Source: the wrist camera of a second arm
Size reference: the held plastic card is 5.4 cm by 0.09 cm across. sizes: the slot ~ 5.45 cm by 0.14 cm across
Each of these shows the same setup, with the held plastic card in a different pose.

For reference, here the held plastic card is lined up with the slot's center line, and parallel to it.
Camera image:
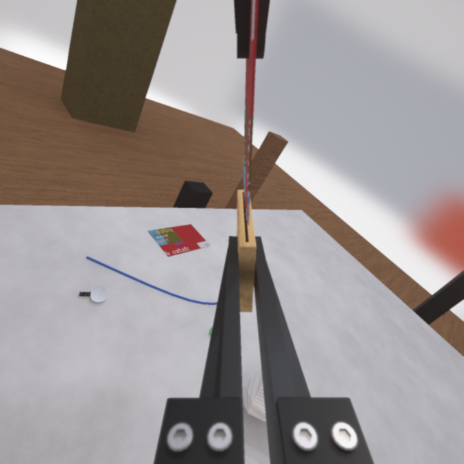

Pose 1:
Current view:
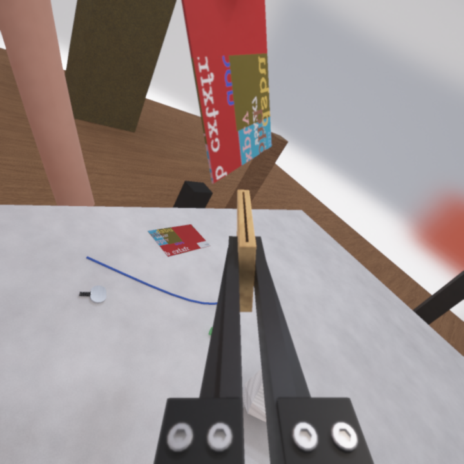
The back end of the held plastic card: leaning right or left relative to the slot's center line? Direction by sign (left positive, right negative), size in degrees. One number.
7

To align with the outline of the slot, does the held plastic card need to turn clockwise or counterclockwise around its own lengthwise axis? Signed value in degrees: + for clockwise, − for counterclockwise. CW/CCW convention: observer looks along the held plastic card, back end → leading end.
-32

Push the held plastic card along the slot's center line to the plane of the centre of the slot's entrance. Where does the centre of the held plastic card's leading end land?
(244,212)

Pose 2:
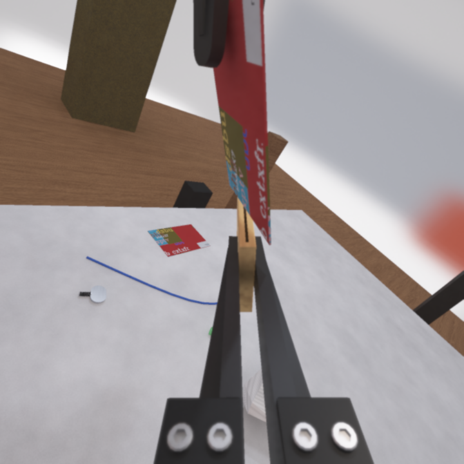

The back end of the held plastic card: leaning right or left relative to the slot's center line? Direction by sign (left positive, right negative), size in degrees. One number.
6

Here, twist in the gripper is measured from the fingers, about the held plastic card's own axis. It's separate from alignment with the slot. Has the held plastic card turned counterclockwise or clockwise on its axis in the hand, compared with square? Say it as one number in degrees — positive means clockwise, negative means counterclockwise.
15

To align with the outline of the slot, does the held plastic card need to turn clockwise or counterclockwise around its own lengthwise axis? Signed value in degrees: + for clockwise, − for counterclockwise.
18

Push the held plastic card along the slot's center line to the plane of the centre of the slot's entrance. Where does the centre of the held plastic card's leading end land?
(246,219)

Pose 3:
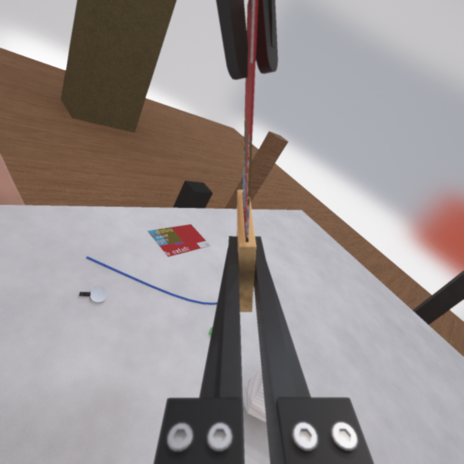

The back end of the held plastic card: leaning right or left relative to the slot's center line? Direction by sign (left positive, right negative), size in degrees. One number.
0

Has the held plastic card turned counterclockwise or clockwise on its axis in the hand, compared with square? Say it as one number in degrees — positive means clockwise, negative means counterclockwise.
-26

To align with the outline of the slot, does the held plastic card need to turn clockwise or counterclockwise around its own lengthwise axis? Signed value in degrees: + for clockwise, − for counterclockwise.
0

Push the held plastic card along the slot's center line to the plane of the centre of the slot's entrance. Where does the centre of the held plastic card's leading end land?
(244,212)

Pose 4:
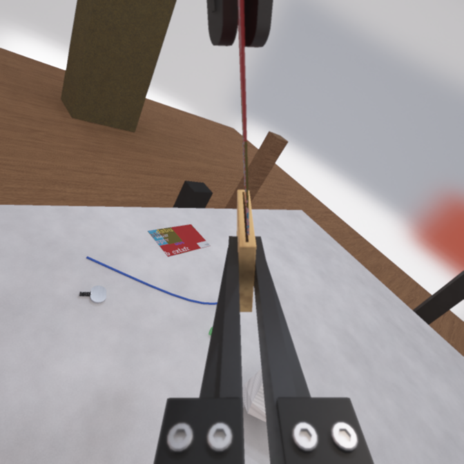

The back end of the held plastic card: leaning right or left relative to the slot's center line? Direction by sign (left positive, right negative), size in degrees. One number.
3

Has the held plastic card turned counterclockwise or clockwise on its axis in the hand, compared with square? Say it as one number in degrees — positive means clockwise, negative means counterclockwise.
23

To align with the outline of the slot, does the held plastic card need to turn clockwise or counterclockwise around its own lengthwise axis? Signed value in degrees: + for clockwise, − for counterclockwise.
0

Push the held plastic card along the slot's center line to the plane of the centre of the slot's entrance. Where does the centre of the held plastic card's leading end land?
(245,217)

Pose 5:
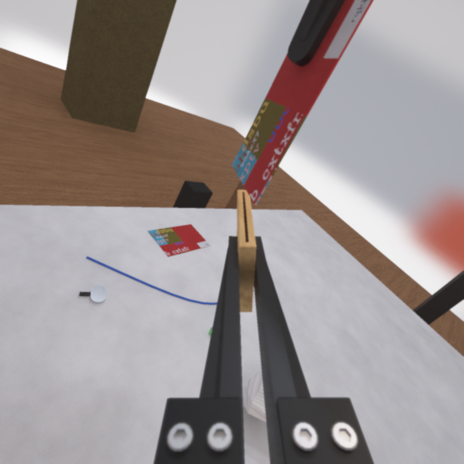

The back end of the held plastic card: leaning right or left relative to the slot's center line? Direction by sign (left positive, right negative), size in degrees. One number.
-26

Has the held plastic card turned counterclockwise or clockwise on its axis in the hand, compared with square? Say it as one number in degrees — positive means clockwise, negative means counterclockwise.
24

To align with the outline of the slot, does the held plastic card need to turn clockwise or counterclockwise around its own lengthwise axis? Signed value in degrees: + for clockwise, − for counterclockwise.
12

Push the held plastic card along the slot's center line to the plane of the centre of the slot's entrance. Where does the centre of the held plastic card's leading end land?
(241,201)

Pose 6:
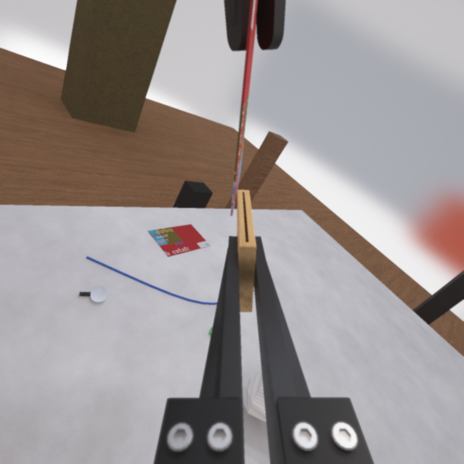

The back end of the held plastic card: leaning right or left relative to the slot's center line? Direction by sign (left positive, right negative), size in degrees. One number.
-5

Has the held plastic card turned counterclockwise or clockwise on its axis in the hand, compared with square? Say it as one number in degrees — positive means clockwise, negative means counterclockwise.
32

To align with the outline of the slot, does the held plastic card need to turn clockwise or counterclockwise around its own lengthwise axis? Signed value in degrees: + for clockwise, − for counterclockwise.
-5

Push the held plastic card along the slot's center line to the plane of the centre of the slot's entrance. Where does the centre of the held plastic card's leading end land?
(236,210)

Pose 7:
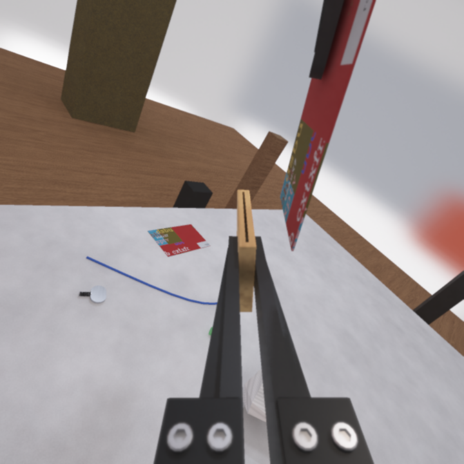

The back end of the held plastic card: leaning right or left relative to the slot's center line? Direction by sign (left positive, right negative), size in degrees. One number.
-8

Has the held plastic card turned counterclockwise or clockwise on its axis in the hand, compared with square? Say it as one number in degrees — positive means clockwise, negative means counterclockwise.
-12

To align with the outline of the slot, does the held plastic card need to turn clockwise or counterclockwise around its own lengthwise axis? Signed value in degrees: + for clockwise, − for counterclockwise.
-4

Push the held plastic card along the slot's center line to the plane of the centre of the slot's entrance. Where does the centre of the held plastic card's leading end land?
(285,223)
